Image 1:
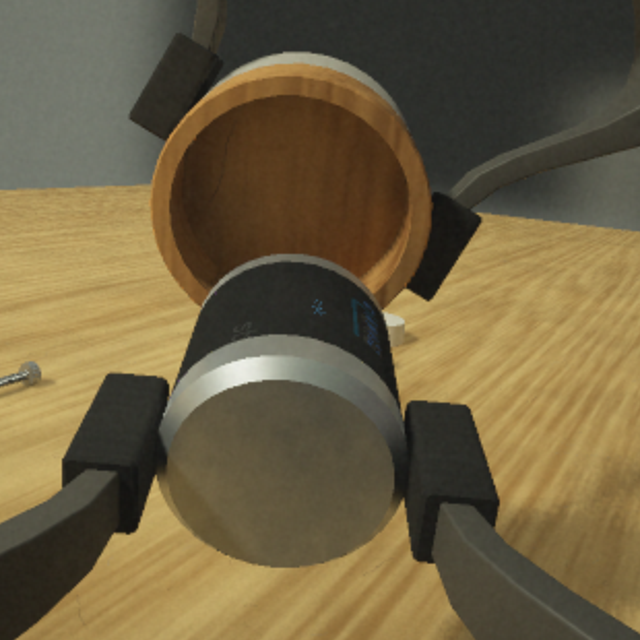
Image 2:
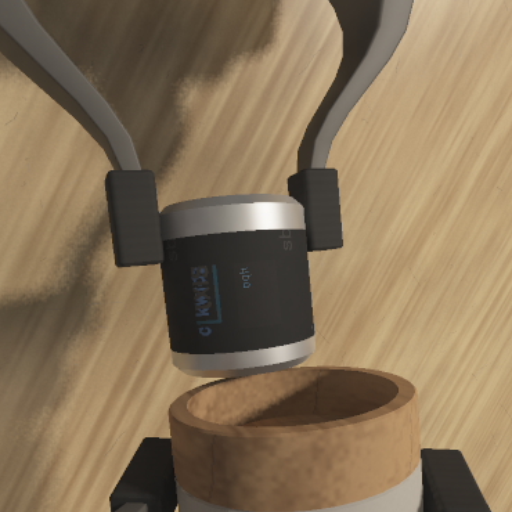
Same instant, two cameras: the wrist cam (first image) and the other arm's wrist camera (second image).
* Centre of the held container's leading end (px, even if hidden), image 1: [292, 336]
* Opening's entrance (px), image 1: [289, 215]
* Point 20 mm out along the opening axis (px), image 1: [280, 264]
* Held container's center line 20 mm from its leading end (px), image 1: [286, 406]
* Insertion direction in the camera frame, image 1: [0.06, -0.32, 0.94]
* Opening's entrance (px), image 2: [292, 392]
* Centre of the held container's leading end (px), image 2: [246, 362]
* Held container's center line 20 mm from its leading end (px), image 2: [236, 274]
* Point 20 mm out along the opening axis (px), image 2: [284, 287]
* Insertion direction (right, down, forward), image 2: [0.08, 0.99, 0.11]
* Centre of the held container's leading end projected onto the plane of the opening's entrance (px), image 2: [247, 375]
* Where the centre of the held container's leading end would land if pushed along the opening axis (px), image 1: [293, 328]

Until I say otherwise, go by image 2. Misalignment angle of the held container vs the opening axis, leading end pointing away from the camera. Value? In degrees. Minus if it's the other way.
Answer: 0

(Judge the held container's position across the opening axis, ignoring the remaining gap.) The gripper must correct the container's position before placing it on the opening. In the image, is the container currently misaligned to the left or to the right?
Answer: To the left

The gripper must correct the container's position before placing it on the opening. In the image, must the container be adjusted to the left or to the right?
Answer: To the right

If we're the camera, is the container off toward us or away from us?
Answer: away from us
